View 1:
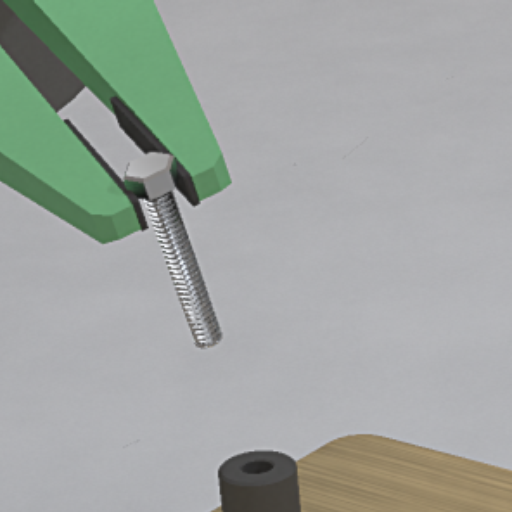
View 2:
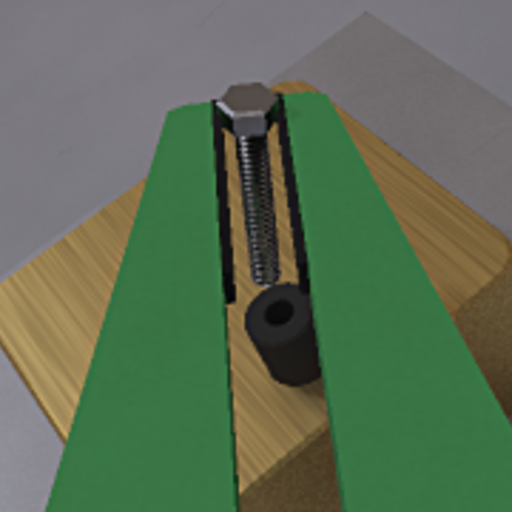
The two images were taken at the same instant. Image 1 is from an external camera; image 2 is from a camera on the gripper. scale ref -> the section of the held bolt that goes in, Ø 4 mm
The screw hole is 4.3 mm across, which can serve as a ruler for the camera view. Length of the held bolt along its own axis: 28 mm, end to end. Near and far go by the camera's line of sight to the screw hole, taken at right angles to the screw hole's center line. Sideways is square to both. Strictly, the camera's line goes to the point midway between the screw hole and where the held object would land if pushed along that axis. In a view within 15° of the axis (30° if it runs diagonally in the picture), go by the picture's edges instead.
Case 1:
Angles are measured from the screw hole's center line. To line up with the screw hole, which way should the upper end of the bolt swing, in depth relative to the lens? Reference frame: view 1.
Away from the lens
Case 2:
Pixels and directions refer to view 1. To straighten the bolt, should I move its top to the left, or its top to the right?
Top to the right
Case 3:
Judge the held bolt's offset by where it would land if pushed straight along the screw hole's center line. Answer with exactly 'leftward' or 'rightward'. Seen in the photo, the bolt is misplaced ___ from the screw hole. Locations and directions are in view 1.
leftward
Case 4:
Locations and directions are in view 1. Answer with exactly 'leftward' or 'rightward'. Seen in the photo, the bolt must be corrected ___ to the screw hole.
rightward
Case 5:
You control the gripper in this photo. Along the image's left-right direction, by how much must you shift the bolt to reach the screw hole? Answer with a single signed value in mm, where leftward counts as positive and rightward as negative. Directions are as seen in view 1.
-4.6 mm
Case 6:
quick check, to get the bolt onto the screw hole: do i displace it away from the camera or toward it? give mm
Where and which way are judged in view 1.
toward the camera, 6.0 mm
